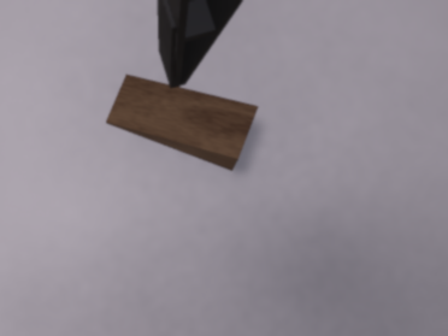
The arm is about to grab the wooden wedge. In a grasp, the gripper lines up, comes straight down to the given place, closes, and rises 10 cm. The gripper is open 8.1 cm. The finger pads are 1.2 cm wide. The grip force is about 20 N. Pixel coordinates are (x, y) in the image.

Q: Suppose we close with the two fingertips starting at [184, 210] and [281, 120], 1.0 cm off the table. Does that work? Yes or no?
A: No
